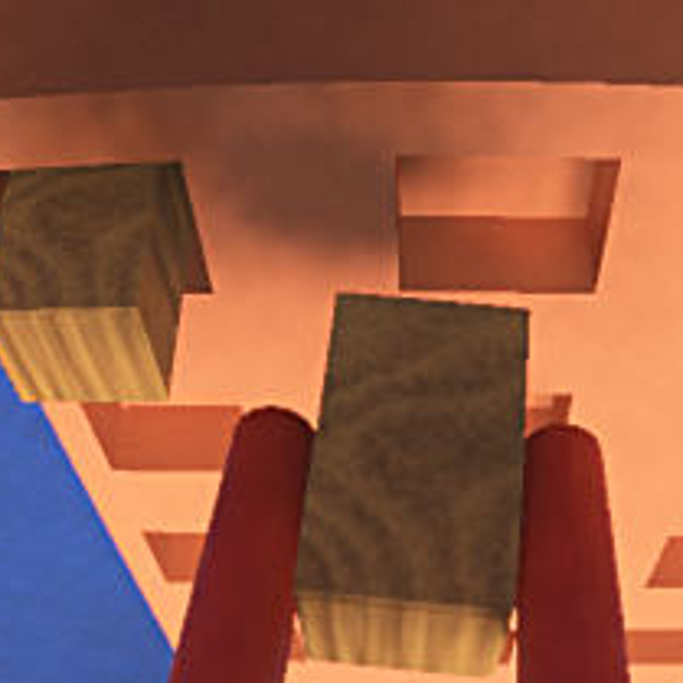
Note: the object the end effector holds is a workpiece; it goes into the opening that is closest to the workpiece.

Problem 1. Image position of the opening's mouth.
[503, 229]
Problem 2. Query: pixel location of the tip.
[430, 348]
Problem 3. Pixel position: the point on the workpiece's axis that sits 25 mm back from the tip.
[402, 621]
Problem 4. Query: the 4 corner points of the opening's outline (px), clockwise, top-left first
[395, 156], [622, 158], [595, 294], [399, 292]
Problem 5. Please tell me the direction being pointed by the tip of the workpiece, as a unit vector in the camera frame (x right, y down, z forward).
[0.14, -0.89, 0.44]
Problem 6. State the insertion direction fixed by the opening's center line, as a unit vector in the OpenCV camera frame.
[0.06, -0.88, 0.47]
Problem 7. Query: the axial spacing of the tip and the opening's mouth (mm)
19 mm
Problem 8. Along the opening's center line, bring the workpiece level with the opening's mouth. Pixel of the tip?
[428, 189]
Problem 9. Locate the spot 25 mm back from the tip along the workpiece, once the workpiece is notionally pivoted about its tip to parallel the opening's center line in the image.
[429, 620]
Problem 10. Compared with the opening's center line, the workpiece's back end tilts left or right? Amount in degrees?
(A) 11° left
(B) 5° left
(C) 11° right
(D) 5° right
B
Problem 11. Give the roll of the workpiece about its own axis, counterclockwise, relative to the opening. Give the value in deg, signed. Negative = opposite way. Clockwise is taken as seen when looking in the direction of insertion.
-2
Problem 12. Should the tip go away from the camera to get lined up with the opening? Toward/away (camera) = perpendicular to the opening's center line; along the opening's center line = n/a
yes
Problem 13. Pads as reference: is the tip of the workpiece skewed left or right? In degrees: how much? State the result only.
right, 2°
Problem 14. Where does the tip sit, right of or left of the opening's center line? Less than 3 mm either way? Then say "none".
left
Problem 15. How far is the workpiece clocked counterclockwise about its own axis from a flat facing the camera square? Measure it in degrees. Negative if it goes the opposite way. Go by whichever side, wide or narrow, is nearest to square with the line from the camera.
1
